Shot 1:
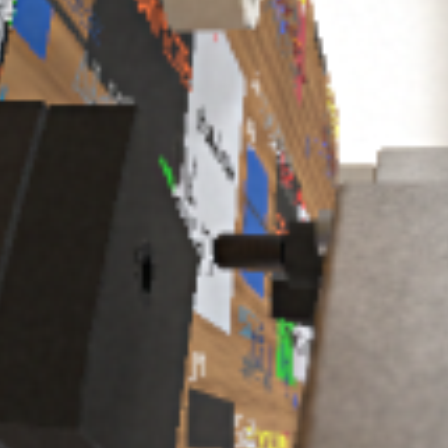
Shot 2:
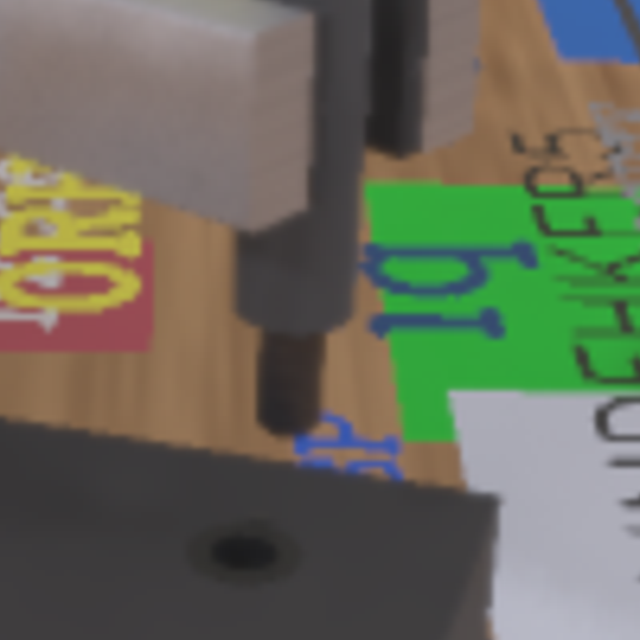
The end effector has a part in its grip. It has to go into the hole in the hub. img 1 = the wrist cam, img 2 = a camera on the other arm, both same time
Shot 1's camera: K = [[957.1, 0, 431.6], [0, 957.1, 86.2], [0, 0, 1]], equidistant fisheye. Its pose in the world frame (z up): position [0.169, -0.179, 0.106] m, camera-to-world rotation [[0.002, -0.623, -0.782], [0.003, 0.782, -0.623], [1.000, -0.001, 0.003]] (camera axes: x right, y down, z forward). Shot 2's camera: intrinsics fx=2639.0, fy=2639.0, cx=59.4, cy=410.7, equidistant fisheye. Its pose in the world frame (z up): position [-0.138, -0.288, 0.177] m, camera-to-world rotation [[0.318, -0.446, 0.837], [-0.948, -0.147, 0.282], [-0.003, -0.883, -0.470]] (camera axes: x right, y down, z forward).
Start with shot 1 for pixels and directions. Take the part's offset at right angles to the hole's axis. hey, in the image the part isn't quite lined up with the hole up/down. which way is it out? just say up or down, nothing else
up
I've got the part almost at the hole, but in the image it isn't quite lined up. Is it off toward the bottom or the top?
top
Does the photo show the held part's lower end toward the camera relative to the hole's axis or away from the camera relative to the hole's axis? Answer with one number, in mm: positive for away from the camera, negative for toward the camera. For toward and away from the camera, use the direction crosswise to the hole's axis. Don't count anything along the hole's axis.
-1
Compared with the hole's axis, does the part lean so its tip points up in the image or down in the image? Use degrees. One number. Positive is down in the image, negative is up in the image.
0.3
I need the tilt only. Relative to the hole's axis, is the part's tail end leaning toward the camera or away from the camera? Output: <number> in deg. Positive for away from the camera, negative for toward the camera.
0.5
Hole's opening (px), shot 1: [146, 274]
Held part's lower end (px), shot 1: [215, 251]
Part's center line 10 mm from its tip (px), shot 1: [282, 252]
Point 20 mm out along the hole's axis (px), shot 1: [278, 277]
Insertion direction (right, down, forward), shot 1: [-1.00, 0.00, 0.00]
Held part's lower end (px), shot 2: [287, 427]
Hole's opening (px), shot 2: [243, 553]
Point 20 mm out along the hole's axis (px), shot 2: [251, 337]
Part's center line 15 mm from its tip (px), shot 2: [295, 261]
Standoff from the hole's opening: 11 mm
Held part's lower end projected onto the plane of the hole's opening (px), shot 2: [282, 541]
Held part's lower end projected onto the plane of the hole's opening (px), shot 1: [144, 249]
